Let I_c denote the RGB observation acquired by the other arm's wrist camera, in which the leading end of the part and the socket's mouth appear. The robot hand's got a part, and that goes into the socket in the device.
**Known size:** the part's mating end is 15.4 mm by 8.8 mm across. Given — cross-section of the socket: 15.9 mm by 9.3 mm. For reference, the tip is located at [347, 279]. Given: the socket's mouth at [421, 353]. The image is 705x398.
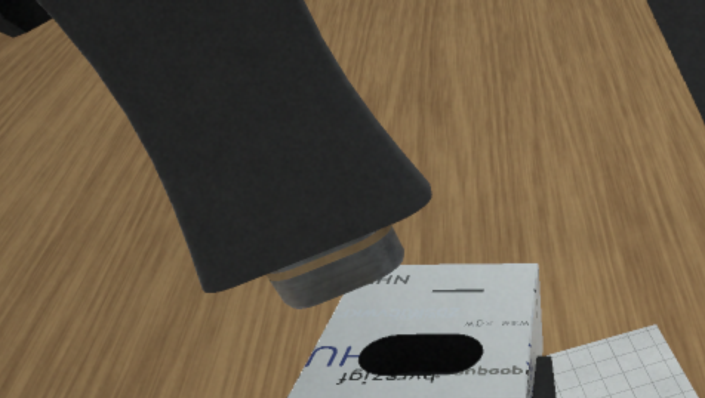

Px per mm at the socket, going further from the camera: 4.4
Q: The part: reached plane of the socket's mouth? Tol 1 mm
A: No
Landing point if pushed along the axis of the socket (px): [364, 349]
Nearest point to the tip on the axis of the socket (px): [408, 283]
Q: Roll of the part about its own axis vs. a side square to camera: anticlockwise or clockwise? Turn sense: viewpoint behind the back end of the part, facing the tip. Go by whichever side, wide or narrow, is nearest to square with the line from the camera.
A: Clockwise
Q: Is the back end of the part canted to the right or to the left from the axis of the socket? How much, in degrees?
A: Left, 16°
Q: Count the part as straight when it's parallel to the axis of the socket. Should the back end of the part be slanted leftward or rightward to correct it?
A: It should be slanted rightward.
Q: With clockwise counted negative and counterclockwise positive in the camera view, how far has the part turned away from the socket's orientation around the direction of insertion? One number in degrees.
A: +14°
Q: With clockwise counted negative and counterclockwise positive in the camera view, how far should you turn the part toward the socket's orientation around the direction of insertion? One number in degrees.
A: -14°
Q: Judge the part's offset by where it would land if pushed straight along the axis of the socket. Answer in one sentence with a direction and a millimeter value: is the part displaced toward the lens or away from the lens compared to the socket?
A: It is displaced 3.6 mm away from the lens.
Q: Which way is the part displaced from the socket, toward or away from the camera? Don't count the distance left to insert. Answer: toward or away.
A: away
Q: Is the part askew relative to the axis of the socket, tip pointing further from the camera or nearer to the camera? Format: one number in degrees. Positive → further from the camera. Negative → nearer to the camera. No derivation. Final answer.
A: -6
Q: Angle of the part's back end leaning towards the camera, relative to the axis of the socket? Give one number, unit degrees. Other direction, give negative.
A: -6
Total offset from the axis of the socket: 7.7 mm
